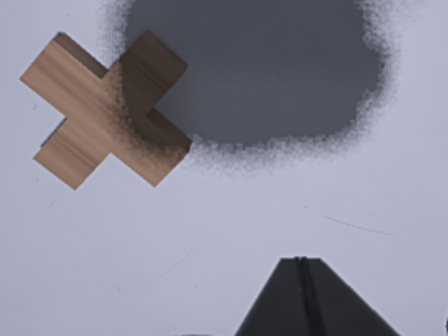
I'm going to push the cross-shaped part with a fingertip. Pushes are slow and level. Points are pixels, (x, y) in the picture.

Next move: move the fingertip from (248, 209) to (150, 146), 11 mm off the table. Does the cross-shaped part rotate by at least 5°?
No
